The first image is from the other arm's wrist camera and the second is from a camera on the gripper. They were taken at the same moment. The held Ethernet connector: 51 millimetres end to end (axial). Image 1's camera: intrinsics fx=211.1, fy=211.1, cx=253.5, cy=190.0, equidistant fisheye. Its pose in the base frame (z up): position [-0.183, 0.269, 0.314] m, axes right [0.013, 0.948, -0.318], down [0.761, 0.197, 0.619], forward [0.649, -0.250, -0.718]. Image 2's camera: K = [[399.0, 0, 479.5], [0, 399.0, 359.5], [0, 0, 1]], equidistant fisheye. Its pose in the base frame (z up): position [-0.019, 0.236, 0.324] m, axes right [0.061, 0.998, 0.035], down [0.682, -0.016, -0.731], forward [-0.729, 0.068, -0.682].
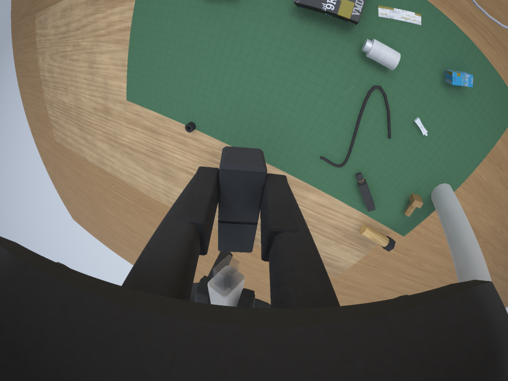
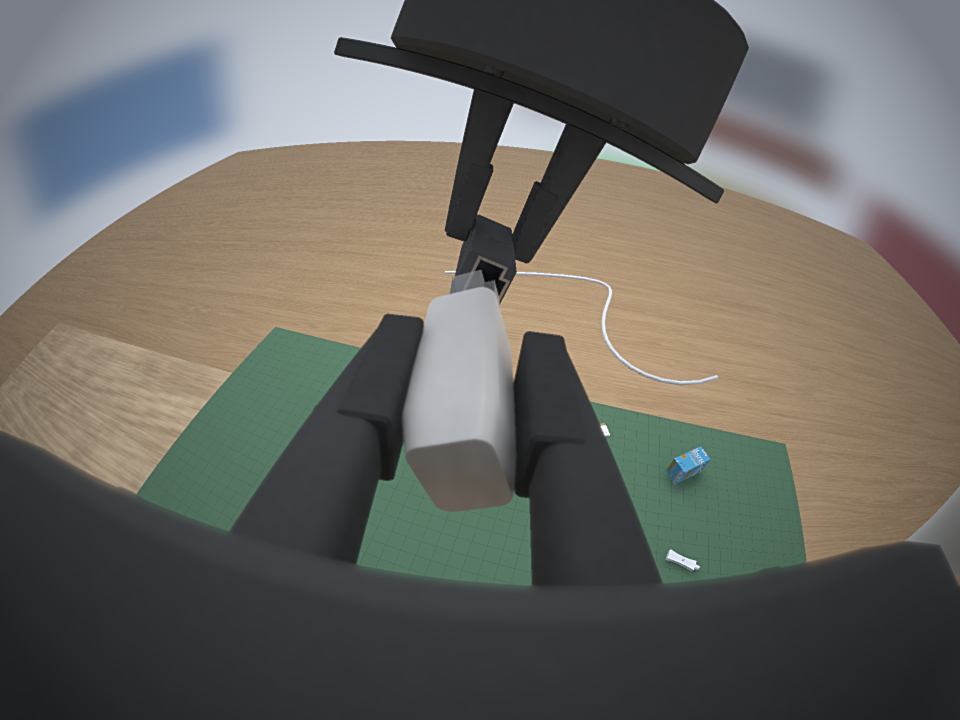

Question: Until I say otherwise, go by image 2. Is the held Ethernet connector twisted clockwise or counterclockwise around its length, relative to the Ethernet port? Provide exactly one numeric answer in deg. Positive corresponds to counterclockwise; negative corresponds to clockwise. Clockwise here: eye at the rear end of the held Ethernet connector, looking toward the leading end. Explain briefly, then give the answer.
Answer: Across its leading end, its midline runs from (455, 298) to (492, 290)
Matched to the Ethernet port, that would run from (456, 287) to (491, 301)
So it's rolled about 39° counterclockwise
So: 39
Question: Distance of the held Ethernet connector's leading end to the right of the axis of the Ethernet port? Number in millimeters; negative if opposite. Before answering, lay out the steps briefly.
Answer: Leading end at (473, 294), Ethernet port at (483, 282)
Gap along the axis ≈ 16.0 mm
Pushed straight in, it lands at (476, 268)
Its miss has a component of 7.9 px left
Scale that way ≈ 3.72 px/mm
Offset = 7.9 / 3.72 = 2.1 mm
So: -2.1
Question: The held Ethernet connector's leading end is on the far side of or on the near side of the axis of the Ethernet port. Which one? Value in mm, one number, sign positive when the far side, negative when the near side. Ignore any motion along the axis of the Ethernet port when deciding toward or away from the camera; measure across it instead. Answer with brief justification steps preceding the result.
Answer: Image 2: leading end at (473, 294), Ethernet port at (483, 282)
Image 1: leading end at (226, 265), Ethernet port at (235, 238)
Let g be the gap along the axis, d the offset away from image 2's camera, and s the offset to the right in image 2
s ≈ -2.1 mm
In image 2 it looks 3.0 mm out along the axis: 0.42 g + 0.91 d + 0.02 s = 3.0
In image 1 it looks 13.0 mm out along the axis: 0.66 g - 0.73 d + 0.2 s = 13.0
Solving: g = 15.9 mm, d = -4.0 mm
So: -4.0
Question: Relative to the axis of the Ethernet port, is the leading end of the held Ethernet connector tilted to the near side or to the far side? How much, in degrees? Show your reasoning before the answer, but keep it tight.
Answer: If it were straight, the held Ethernet connector would be seen about 27° from end-on
It's seen about 28° from end-on
Its rear end leans 28 - 27 = 1° to the far side, so its leading end points to the near side
So: Near side, 1°
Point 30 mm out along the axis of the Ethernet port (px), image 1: (232, 275)
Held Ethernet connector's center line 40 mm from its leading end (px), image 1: (226, 299)
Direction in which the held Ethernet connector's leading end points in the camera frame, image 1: [0.10, -0.80, -0.59]
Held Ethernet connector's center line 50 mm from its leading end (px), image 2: (462, 472)
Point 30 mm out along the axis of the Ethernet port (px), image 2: (479, 343)
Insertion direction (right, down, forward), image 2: [0.04, -0.59, 0.81]
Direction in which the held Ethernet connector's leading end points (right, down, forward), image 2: [0.02, -0.60, 0.80]
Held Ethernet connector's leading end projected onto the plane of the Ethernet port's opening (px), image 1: (227, 243)
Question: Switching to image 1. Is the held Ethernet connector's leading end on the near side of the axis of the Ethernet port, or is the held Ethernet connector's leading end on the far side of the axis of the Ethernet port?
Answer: Near side
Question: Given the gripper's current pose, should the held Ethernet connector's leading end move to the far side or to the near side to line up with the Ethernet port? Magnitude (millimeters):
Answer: Far side, 3.3 mm
